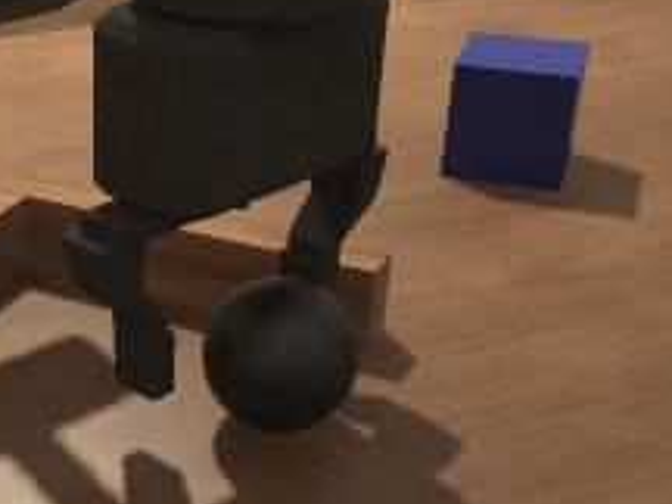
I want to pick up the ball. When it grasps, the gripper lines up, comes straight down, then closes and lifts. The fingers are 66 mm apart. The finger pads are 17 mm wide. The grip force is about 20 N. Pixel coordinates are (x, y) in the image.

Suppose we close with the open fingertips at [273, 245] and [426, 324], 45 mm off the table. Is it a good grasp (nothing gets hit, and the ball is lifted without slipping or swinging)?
No.
